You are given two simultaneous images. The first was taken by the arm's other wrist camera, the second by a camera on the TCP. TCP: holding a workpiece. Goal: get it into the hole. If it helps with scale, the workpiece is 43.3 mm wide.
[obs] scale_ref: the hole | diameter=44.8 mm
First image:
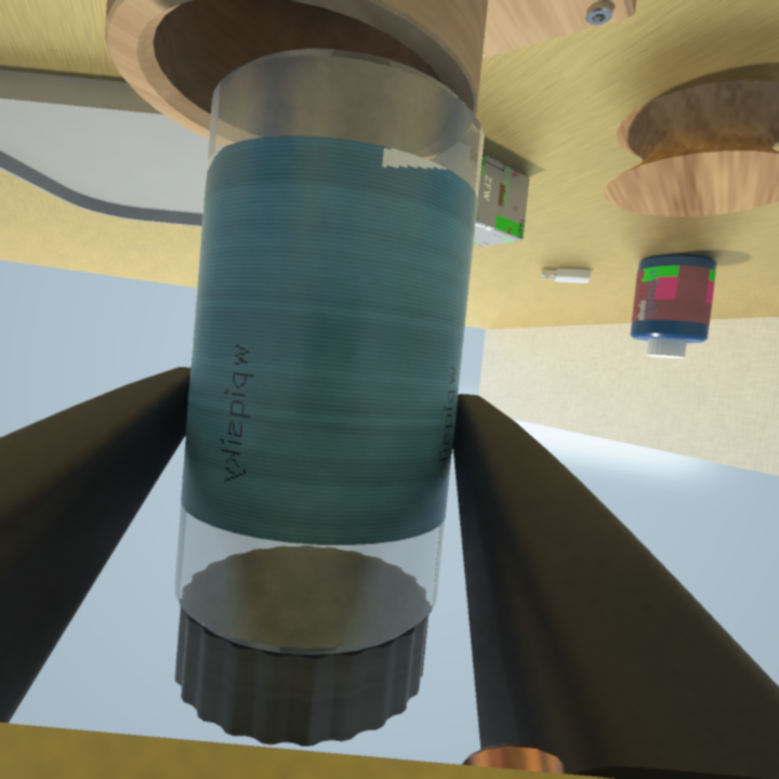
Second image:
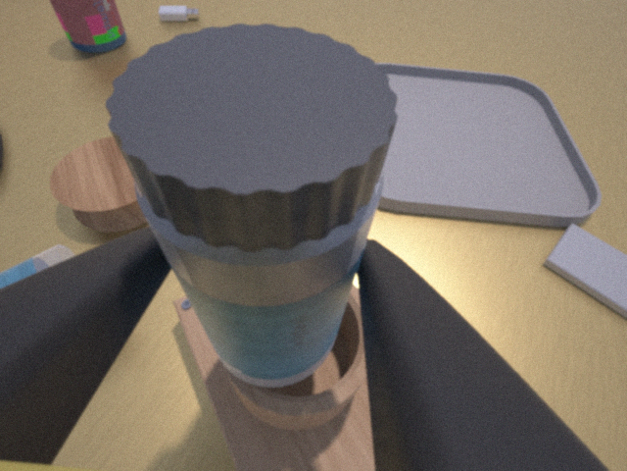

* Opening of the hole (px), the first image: (302, 104)
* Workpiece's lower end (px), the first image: (352, 123)
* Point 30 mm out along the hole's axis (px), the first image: (286, 288)
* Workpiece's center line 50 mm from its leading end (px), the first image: (324, 425)
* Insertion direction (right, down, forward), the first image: [0.10, -0.99, -0.05]
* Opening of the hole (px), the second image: (298, 328)
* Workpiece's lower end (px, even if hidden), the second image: (275, 323)
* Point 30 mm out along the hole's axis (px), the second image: (301, 290)
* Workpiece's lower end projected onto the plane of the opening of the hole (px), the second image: (275, 326)
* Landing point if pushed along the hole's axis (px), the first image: (353, 109)
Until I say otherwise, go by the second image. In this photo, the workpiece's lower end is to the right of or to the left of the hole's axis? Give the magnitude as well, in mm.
Left, 8.3 mm
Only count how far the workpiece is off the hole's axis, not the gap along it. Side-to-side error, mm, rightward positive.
-8.3 mm
